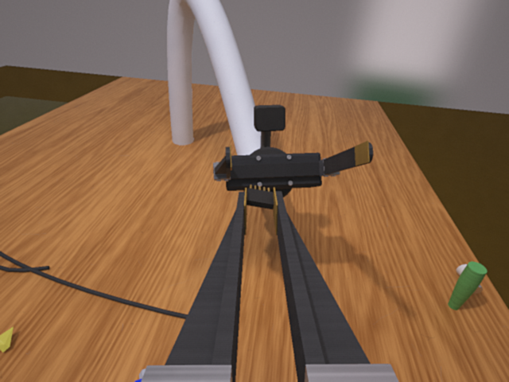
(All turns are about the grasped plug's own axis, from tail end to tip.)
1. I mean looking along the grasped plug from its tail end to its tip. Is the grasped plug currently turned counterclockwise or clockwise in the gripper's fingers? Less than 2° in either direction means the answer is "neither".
clockwise
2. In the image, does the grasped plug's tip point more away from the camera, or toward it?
away
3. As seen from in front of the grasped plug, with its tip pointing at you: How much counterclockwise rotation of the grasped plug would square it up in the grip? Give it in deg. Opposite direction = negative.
-11
